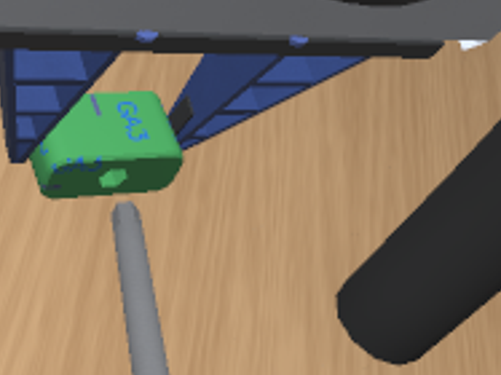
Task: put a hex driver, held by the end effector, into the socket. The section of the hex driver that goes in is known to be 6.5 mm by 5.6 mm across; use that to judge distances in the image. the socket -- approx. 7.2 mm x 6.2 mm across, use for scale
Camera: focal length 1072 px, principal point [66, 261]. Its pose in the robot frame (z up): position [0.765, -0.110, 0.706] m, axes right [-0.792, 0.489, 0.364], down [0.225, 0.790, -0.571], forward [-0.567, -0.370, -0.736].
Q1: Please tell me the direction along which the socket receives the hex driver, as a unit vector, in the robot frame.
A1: [-0.25, -0.97, 0.01]
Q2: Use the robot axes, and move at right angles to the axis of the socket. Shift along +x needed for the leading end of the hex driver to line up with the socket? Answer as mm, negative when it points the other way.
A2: -1.0
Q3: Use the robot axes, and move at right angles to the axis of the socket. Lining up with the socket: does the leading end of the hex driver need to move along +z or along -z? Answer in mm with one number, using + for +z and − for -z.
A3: -1.2
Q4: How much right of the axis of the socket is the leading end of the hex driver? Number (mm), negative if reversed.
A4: -0.2
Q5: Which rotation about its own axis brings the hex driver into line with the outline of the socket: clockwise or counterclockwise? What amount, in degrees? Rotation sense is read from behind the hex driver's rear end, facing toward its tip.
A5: Can't tell exactly from this view: probably between 29° clockwise and 12° counterclockwise. A closer look or another angle would help.
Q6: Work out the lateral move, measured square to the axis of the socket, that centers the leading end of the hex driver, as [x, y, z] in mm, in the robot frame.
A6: [-1.0, 0.3, -1.2]
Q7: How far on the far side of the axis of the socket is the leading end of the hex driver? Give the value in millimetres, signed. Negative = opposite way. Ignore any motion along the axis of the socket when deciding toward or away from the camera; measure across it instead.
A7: -1.6
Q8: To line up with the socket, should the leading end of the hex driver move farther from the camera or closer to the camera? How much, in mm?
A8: Farther, 1.6 mm
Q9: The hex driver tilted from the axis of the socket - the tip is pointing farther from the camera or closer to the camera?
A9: Farther
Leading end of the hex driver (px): [125, 212]
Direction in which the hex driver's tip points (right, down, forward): [-0.03, -0.51, 0.86]
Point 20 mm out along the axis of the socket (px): [139, 249]
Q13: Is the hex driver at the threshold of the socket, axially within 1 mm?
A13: No
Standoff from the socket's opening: 10.6 mm
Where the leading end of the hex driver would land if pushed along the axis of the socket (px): [111, 174]
